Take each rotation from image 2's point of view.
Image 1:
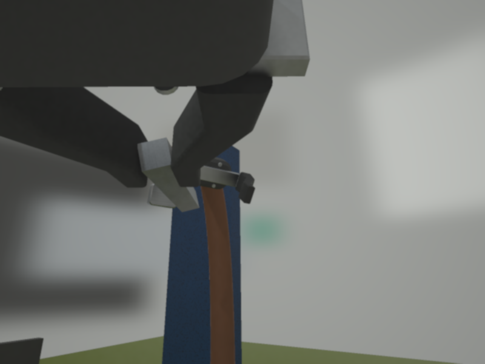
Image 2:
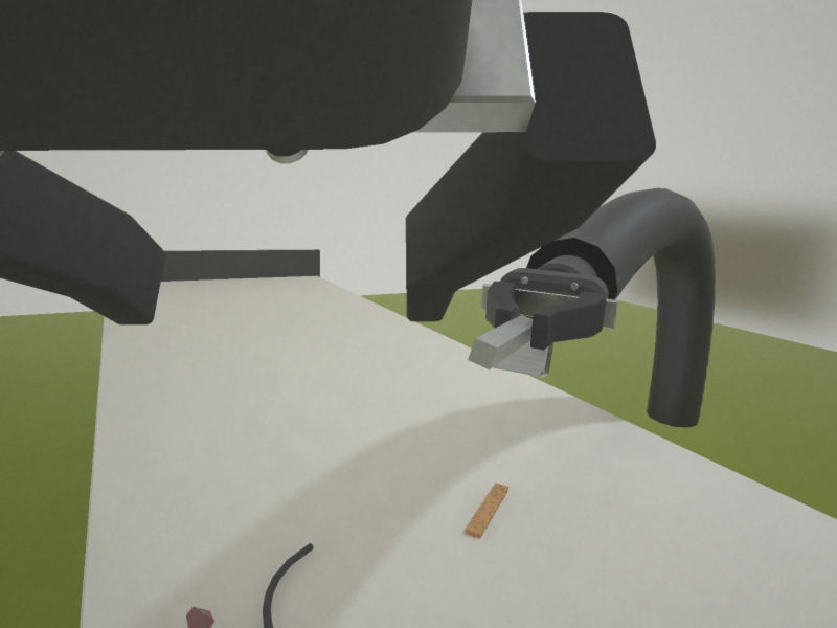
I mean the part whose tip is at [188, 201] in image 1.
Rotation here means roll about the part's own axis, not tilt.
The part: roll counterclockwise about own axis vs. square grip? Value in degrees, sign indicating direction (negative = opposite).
-14
